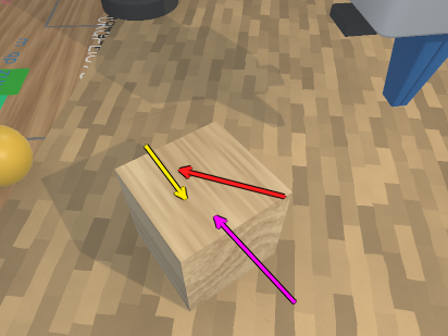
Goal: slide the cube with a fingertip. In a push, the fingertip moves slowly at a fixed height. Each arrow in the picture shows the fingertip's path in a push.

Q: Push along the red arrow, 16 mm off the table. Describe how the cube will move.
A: It slides, and turns counterclockwise by about 30° (seen from above).
